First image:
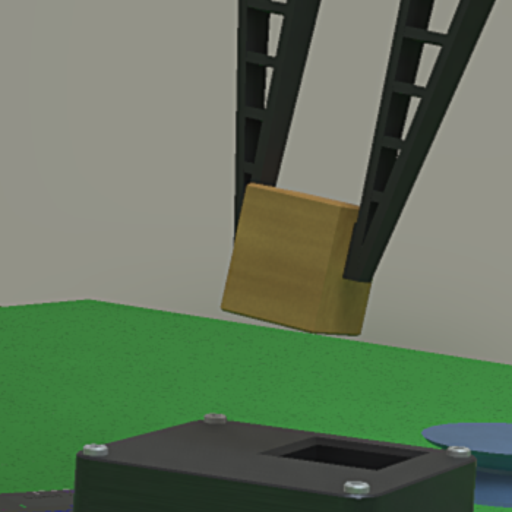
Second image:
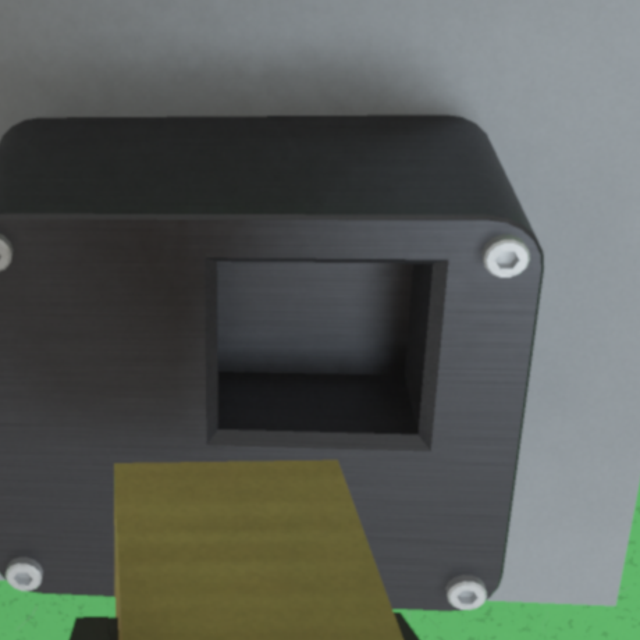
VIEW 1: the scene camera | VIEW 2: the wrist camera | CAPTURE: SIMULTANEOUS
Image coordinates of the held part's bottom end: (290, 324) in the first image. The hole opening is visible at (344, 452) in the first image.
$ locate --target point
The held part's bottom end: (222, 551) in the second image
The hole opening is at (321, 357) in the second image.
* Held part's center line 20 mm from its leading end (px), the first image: (307, 245)
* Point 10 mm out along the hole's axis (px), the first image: (347, 413)
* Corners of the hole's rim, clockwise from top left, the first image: (265, 453), (317, 437), (422, 452), (373, 468)
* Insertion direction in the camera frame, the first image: [-0.06, 1.00, 0.03]
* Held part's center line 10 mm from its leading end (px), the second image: (232, 607)
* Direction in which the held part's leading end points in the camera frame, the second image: [0.00, -0.32, 0.95]
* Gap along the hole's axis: 31 mm
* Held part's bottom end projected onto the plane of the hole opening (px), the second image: (222, 392)
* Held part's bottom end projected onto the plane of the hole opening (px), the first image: (282, 449)

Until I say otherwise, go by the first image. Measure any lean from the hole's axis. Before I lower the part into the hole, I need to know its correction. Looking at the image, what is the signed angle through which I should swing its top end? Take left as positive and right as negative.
9°

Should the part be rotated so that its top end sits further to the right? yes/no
no

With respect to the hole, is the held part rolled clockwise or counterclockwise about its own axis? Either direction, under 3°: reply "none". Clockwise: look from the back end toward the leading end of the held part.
none

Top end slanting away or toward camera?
away

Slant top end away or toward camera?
toward

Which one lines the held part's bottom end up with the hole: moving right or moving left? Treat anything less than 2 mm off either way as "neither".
Right

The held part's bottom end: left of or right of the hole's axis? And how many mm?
15 mm left
